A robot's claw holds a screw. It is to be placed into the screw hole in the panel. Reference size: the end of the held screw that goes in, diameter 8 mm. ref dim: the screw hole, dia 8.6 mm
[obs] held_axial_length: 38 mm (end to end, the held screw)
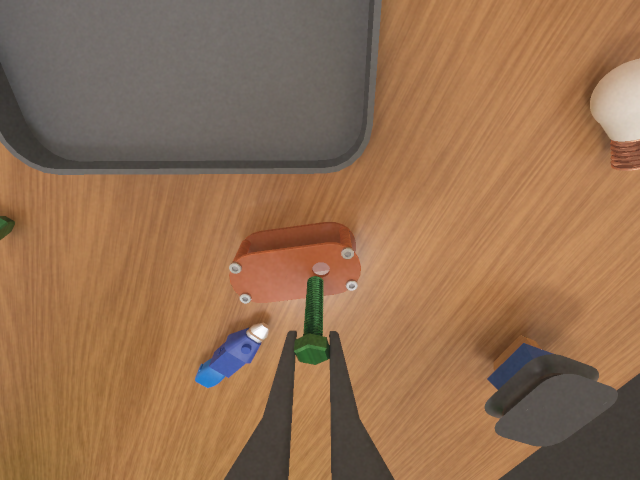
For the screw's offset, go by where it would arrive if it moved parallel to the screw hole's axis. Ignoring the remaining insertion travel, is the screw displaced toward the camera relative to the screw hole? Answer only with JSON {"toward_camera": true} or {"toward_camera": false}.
{"toward_camera": false}

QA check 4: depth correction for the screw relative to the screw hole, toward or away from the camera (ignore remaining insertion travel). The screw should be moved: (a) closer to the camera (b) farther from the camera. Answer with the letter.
a

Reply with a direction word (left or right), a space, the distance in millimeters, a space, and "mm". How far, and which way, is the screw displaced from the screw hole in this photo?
left 2.6 mm

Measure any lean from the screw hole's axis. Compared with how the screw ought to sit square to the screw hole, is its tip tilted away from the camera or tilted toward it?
Toward it

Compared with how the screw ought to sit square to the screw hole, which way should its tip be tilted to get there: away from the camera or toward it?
Away from the camera
